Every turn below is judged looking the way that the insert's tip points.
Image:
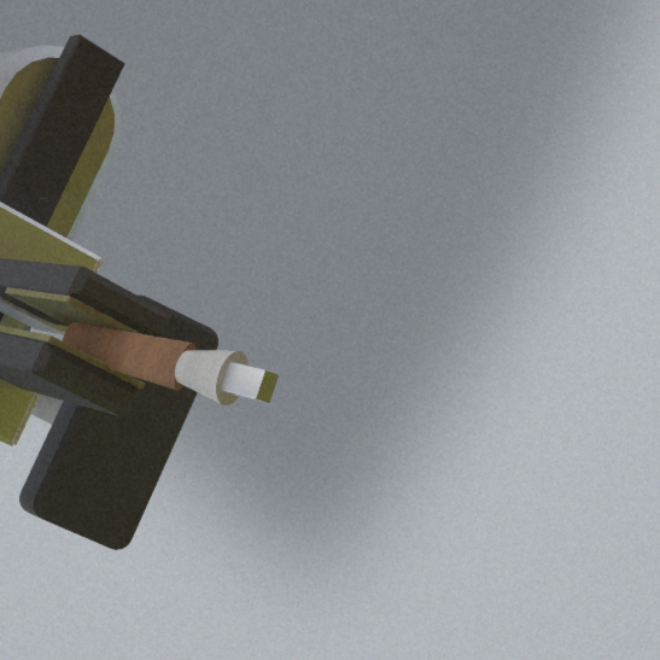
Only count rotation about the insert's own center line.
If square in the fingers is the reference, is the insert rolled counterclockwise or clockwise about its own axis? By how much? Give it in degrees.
clockwise, 7 deg
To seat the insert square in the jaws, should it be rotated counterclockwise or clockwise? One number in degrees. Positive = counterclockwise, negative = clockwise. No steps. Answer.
7
